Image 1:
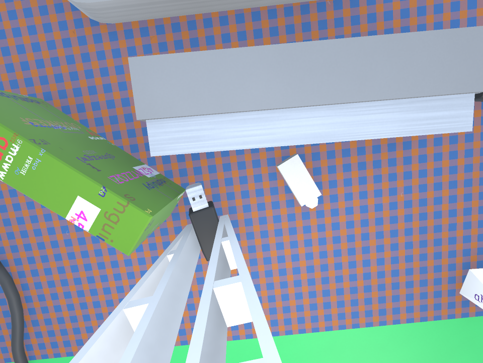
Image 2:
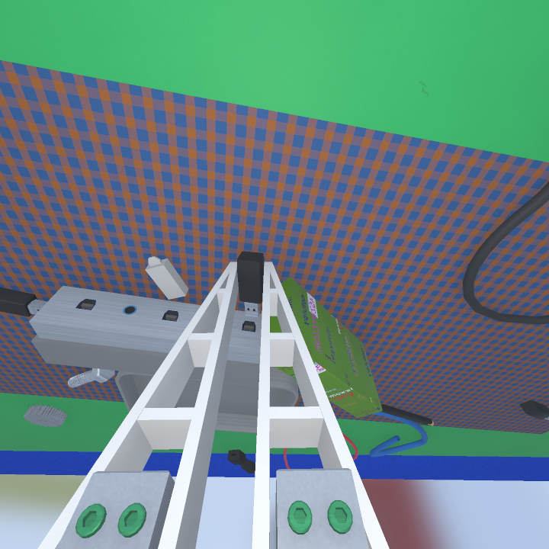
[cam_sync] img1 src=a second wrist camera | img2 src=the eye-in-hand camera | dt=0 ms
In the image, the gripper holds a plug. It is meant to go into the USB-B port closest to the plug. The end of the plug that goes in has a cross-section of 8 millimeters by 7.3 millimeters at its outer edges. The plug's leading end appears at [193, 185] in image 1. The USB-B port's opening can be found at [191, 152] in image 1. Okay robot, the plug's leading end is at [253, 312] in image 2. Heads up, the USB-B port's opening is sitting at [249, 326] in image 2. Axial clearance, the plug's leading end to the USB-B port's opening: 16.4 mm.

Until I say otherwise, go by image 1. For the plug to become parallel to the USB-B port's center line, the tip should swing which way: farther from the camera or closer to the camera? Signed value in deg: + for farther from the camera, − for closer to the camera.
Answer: 5
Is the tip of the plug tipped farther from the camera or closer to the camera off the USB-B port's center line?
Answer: closer
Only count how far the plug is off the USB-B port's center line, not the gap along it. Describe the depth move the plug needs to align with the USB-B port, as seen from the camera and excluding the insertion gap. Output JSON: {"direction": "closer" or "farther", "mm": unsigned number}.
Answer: {"direction": "farther", "mm": 2}
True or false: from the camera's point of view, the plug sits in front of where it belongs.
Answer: True
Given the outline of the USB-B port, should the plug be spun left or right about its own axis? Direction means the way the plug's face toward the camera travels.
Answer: left
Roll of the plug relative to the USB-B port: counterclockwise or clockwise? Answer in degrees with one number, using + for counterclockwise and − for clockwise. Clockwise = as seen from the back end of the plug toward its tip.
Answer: -11
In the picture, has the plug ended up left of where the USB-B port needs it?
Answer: Yes
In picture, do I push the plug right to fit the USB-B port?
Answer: Yes
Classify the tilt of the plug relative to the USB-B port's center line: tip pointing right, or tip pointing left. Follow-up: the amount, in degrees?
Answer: left, 12°
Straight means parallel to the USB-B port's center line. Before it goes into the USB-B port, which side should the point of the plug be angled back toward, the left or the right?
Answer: It should be angled back toward the right.
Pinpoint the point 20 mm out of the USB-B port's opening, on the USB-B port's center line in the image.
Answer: [196, 191]
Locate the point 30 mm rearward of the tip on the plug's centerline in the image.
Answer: [211, 237]
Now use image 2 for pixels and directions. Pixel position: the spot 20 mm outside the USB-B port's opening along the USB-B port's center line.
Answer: [253, 306]
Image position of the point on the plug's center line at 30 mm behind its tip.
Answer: [251, 271]
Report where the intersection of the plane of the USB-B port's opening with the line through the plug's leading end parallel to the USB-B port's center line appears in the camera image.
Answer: [249, 329]
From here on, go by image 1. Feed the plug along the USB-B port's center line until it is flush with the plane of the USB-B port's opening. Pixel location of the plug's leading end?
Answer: [189, 152]
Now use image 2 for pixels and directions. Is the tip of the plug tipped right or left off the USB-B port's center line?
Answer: right
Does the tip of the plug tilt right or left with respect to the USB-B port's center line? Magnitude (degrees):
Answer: right, 12°
